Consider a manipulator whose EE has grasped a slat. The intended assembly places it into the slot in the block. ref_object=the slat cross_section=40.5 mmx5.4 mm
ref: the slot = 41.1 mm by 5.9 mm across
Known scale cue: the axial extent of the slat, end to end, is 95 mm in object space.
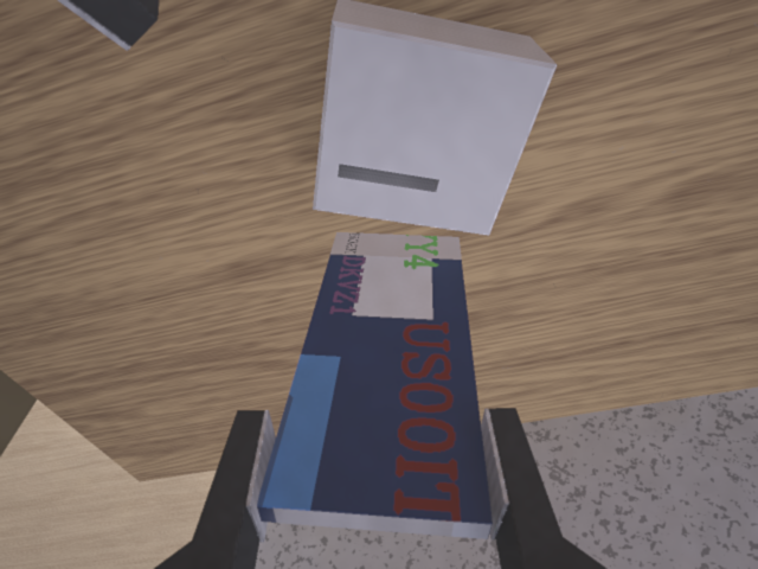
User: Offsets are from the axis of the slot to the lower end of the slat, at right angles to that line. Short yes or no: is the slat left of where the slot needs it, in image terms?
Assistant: No
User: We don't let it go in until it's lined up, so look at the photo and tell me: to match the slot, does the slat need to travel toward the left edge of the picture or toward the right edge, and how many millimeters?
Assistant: Toward the left edge, 1.8 mm
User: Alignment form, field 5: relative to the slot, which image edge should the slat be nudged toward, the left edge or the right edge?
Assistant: Left edge
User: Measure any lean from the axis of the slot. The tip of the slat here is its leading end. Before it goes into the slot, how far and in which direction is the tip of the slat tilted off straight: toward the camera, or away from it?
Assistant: 5° away from the camera
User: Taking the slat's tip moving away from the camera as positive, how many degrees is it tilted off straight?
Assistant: 5°
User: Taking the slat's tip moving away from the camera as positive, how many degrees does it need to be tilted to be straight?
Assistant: -5°
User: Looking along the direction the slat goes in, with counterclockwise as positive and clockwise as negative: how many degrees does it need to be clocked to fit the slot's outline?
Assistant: -10°
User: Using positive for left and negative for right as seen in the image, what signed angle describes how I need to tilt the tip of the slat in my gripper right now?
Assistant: 5°
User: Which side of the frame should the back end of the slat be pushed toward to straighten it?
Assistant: Right
